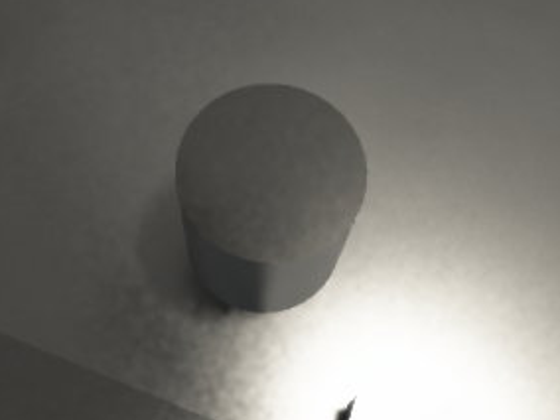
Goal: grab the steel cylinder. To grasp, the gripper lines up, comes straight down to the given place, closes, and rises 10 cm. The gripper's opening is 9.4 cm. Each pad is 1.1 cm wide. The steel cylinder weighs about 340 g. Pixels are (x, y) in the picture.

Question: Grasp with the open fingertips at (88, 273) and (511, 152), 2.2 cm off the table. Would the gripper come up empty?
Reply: No.
